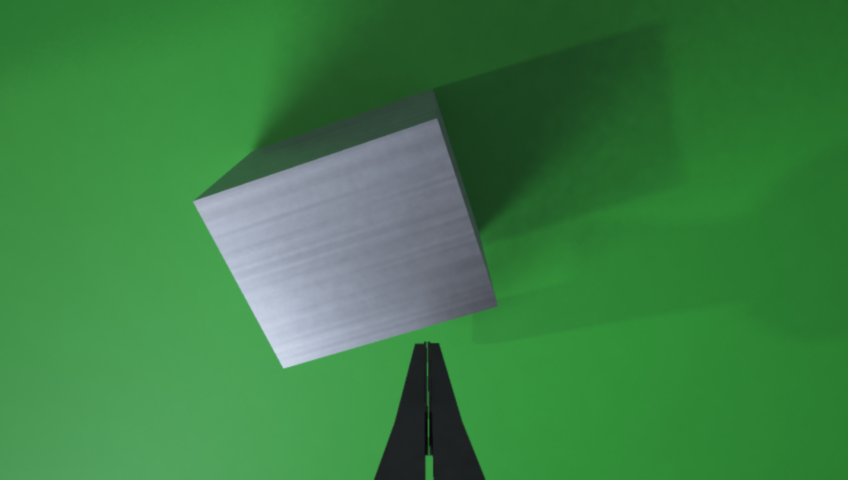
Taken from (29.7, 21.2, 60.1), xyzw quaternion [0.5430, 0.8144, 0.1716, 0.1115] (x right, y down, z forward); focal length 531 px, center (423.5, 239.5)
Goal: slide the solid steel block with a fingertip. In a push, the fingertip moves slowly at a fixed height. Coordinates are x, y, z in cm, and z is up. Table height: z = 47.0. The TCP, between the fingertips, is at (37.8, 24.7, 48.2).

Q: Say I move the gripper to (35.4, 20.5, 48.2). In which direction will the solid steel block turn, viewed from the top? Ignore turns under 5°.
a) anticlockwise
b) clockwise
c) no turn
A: b

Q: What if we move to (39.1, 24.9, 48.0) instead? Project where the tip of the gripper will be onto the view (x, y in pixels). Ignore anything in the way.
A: (416, 394)

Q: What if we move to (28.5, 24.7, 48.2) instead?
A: (601, 19)

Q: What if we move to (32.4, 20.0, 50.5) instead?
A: (303, 129)
